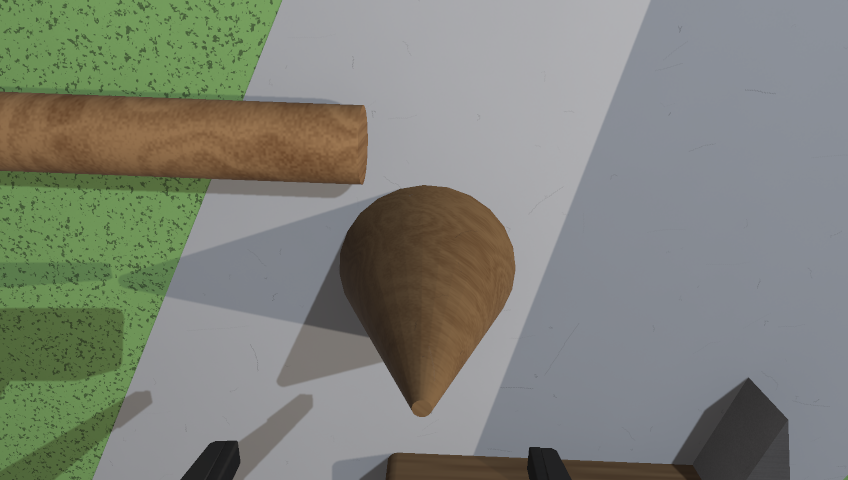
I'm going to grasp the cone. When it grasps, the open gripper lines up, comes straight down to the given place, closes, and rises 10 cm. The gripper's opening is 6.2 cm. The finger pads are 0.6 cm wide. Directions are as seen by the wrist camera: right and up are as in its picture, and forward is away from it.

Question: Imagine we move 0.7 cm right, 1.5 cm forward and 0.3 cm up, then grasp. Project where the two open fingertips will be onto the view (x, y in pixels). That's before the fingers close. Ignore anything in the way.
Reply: [290, 411] and [544, 416]

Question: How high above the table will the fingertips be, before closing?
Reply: 9.6 cm

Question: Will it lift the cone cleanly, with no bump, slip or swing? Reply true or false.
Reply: false

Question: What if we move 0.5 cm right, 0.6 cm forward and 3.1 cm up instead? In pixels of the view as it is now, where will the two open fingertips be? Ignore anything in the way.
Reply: [271, 305] and [544, 310]

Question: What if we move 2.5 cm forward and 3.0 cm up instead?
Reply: [272, 300] and [509, 304]

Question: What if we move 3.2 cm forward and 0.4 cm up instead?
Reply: [280, 388] and [504, 393]

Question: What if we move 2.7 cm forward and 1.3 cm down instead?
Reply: [275, 459] and [507, 464]

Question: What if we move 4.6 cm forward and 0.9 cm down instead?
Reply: [292, 419] and [498, 423]
